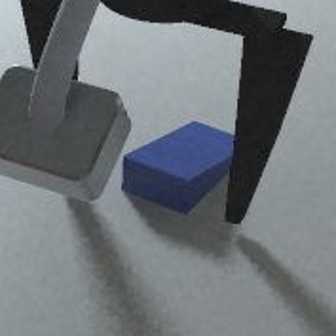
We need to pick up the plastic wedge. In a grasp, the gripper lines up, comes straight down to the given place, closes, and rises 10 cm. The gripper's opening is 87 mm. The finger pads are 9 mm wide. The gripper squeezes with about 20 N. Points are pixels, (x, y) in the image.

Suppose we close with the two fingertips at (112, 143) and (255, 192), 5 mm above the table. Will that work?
Yes
